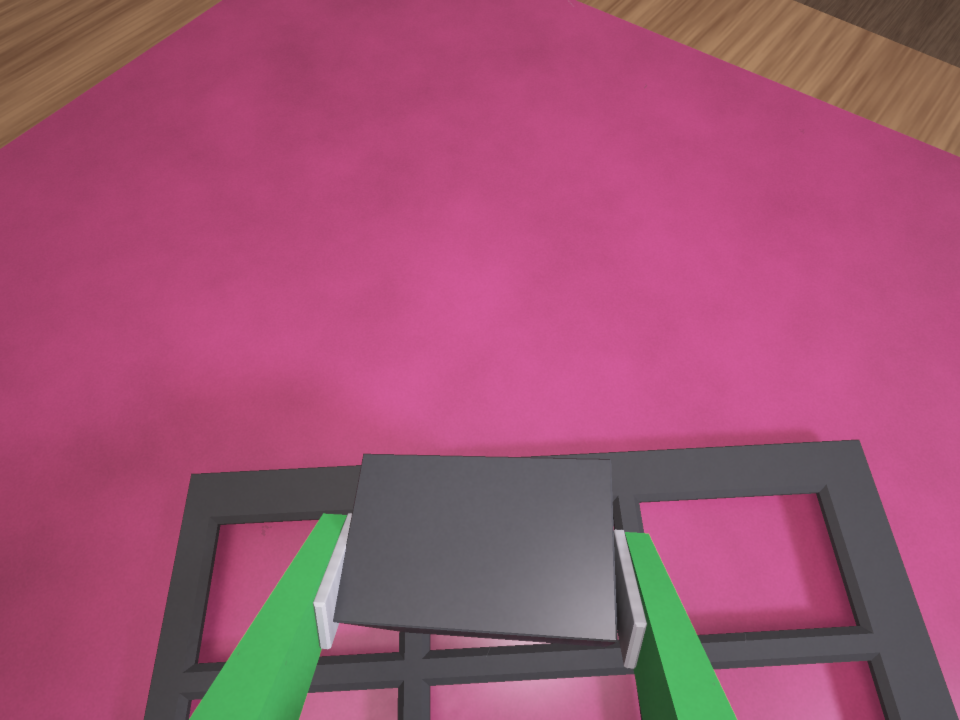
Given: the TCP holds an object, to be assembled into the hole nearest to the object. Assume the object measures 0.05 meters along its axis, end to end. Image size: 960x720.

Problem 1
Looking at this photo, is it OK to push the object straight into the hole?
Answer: Not yet. Swing the object's top 7.3° right and 3.0° toward the bottom of the picture, pivoting on its bottom. Roll it 6.6° counterclockwise, as seen from its top. Move the object 6 mm right. Then push it straight in.
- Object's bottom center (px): (506, 572)
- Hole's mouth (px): (525, 572)
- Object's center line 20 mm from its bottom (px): (496, 561)
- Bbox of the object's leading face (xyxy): [406, 509, 605, 647]
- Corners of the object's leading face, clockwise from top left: (422, 509), (601, 515), (605, 647), (406, 632)
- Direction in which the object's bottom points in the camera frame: [0.13, 0.48, 0.87]
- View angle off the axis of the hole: 5.0°
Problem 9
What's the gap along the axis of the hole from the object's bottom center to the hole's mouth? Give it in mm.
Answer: Unclear from nearly end-on: about 1 to 19 mm. A side view would settle it.
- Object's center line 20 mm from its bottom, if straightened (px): (507, 565)
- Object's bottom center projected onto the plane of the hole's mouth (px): (505, 576)
